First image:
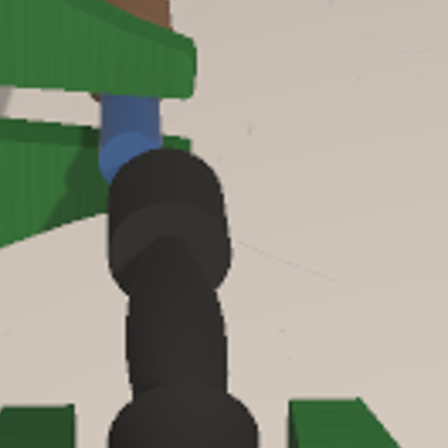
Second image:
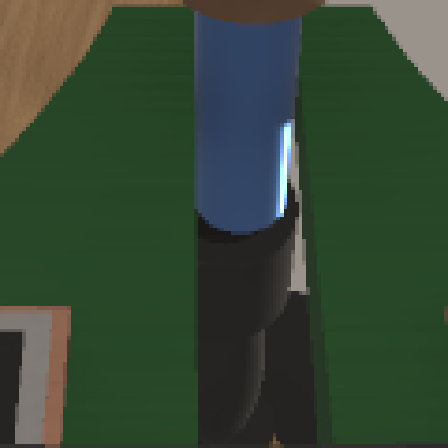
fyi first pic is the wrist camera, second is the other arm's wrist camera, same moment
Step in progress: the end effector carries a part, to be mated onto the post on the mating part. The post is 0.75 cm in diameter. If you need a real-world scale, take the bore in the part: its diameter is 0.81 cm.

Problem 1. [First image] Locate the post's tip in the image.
[131, 161]

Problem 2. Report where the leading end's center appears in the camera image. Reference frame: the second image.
[223, 204]

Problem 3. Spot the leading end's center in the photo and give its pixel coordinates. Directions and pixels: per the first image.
[165, 198]

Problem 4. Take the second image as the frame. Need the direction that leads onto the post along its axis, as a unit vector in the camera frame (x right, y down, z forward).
[0.00, -0.70, -0.72]

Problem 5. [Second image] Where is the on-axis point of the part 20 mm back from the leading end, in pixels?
[219, 321]

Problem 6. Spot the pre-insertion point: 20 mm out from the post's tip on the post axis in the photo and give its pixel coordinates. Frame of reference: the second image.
[233, 319]

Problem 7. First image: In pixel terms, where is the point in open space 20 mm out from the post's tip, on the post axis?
[134, 250]

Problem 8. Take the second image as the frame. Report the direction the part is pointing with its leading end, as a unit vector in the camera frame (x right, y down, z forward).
[0.00, -0.70, -0.72]

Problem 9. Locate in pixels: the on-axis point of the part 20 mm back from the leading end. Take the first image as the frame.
[172, 295]

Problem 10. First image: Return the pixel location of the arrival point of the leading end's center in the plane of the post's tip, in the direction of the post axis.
[163, 171]

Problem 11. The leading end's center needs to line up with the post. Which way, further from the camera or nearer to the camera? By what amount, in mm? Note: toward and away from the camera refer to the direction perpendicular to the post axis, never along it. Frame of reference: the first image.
Nearer, 1.4 mm

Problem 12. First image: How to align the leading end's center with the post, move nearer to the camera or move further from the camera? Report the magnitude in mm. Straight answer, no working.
Nearer, 1.4 mm

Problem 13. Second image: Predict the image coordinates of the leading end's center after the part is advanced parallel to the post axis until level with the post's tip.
[225, 157]

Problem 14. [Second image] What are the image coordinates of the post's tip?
[240, 194]
